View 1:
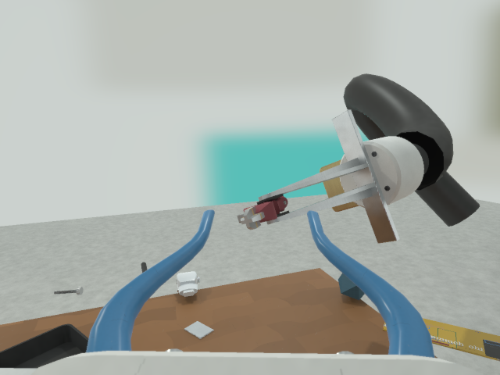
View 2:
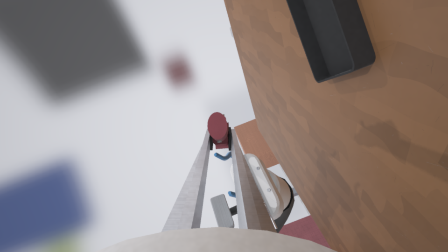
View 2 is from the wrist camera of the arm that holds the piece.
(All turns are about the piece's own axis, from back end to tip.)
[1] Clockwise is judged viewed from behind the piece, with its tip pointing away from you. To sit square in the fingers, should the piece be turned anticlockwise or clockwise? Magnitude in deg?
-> Clockwise, 5.1 deg
